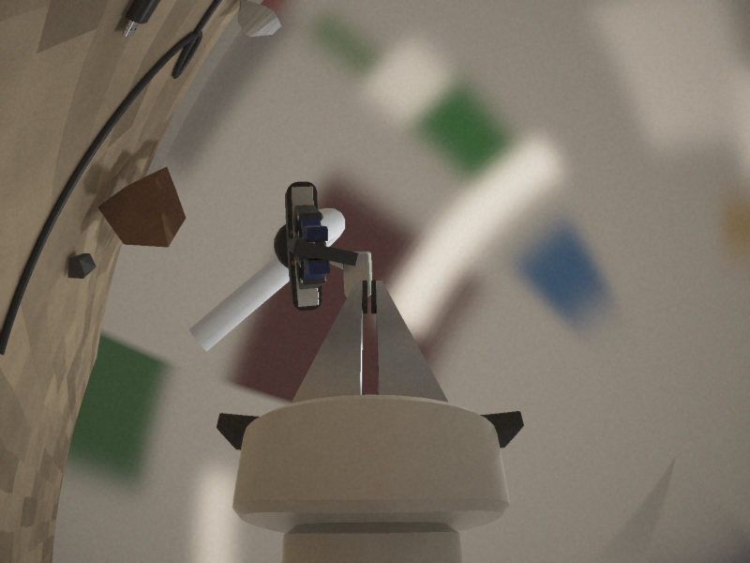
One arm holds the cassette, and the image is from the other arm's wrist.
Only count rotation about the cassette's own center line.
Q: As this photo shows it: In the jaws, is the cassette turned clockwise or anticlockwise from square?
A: clockwise
